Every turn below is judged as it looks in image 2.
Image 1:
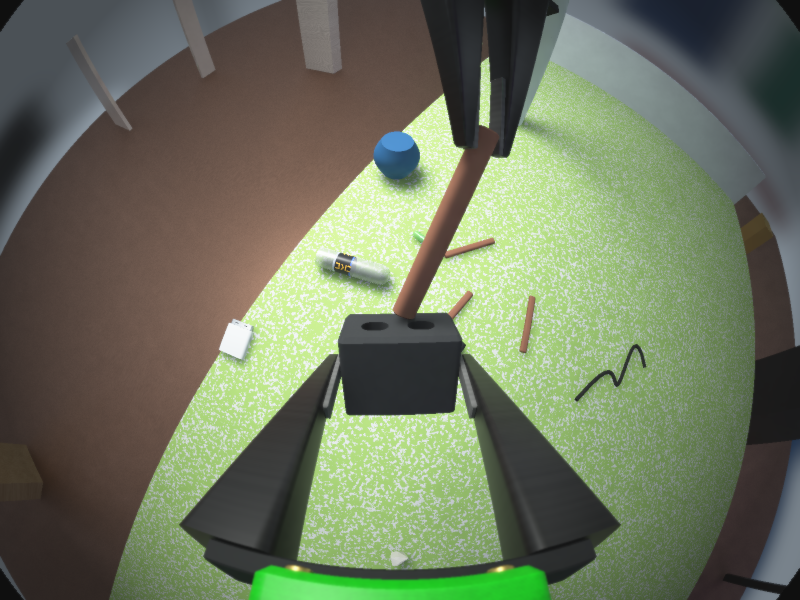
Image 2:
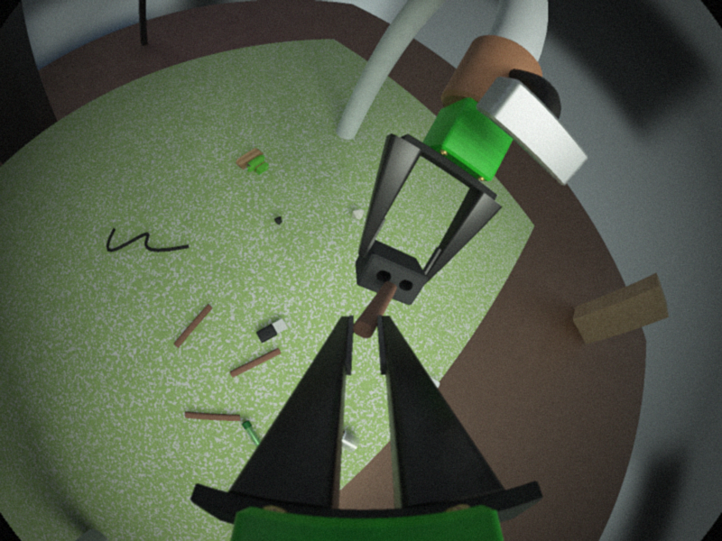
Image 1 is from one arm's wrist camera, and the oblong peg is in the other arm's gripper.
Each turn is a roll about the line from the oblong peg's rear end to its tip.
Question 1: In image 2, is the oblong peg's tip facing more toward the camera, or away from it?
away
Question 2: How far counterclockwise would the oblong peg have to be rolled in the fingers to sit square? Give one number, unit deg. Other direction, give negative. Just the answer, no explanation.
+23
